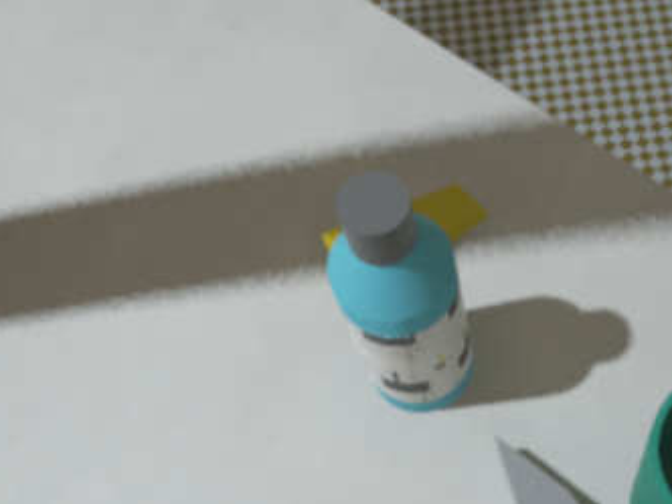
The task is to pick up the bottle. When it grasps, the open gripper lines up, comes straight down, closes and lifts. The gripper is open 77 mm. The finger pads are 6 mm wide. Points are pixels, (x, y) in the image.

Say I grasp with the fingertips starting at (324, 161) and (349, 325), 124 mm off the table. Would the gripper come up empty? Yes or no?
Yes
